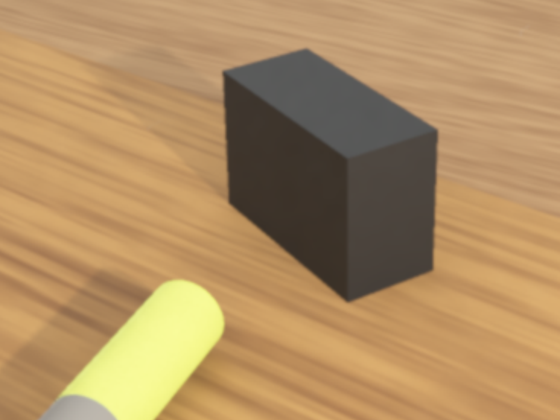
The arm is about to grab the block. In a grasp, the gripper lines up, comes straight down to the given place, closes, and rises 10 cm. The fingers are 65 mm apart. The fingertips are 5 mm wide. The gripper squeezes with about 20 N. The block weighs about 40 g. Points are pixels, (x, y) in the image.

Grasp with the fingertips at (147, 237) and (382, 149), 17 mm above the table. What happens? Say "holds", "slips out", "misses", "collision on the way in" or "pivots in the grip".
holds
